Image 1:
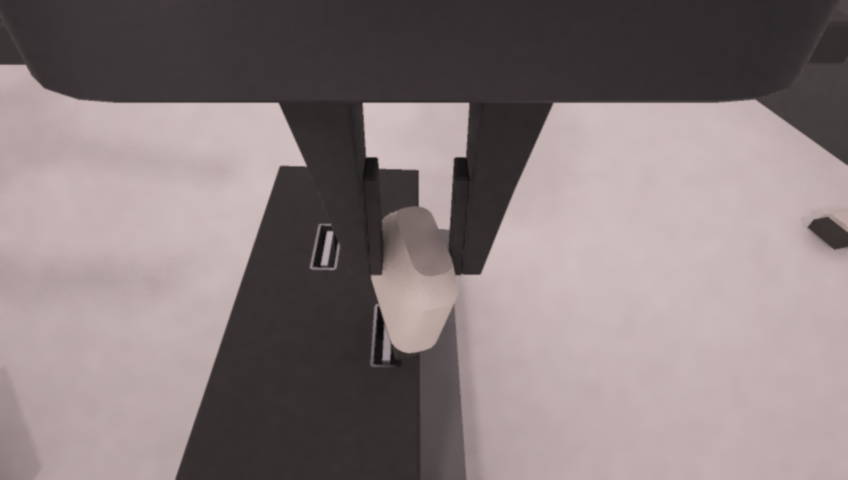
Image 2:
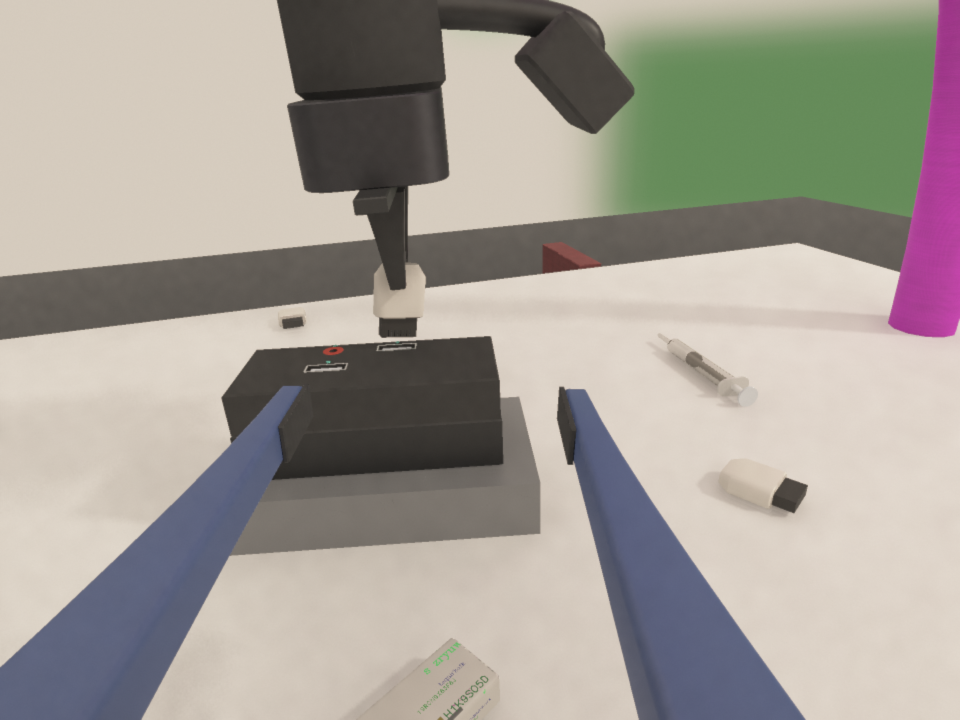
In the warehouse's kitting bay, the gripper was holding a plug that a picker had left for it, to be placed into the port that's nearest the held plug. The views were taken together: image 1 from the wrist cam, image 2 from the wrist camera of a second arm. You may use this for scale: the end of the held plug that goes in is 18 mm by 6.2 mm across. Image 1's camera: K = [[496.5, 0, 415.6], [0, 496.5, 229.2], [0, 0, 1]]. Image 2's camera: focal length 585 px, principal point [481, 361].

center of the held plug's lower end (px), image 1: [397, 325]
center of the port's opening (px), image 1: [387, 334]
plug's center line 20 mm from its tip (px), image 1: [409, 283]
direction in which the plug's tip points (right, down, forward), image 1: [-0.17, 0.62, 0.77]
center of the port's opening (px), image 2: [396, 347]
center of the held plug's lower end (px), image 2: [397, 336]
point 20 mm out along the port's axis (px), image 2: [392, 309]
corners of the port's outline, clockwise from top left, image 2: [379, 345], [415, 343], [414, 348], [377, 350]
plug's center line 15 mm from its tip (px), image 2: [398, 306]
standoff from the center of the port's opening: 5 mm
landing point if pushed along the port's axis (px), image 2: [398, 345]
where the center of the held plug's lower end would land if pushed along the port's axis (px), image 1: [397, 336]
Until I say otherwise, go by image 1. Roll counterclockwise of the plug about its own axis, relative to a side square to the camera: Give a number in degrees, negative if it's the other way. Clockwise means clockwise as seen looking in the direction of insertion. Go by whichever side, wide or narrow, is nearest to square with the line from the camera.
+32
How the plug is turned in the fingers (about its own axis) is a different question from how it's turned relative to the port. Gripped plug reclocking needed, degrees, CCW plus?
-18°
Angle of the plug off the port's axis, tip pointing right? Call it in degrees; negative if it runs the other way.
-8
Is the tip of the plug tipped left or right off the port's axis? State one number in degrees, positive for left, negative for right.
+8
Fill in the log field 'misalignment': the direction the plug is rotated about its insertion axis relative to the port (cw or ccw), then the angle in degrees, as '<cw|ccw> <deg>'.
ccw 19
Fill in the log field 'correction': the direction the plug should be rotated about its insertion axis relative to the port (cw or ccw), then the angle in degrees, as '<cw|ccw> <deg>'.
cw 19
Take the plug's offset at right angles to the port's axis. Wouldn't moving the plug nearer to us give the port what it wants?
No
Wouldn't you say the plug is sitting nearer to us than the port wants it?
Yes
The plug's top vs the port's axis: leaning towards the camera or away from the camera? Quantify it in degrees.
8 degrees towards
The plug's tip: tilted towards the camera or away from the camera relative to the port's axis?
away
